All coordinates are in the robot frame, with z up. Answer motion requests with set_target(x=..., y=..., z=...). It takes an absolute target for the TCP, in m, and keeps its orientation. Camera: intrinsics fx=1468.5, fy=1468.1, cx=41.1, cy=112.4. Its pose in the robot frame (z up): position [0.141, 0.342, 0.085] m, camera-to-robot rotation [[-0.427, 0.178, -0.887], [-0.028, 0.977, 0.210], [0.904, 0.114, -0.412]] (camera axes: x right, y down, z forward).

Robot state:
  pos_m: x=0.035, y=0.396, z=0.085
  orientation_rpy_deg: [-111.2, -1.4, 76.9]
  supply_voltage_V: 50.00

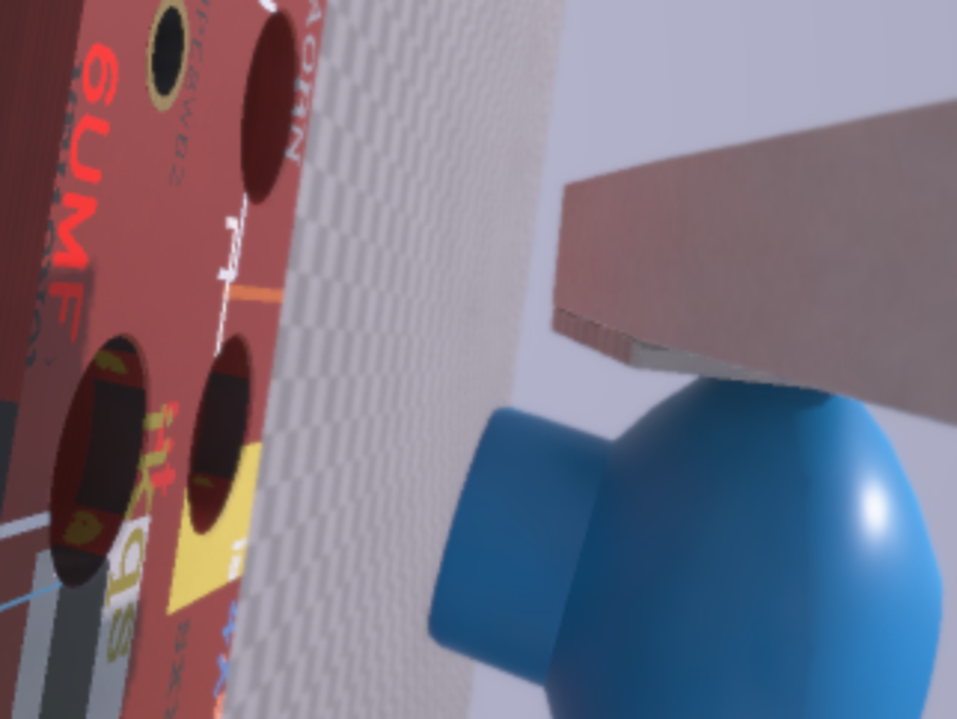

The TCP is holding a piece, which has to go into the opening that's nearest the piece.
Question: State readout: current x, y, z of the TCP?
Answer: x=0.035, y=0.396, z=0.085
